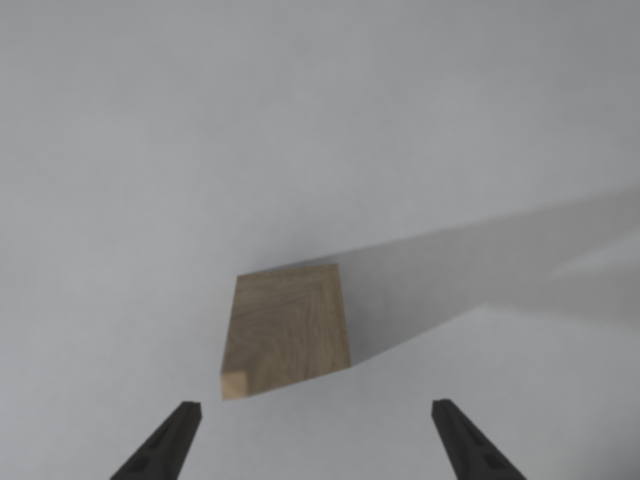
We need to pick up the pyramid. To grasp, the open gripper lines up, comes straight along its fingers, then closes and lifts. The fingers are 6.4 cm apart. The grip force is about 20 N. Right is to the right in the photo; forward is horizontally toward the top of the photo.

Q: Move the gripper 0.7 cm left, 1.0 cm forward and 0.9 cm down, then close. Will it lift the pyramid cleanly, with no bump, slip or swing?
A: Yes

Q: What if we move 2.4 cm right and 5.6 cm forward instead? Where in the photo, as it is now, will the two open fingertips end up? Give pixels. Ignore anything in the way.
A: (290, 213) and (501, 213)
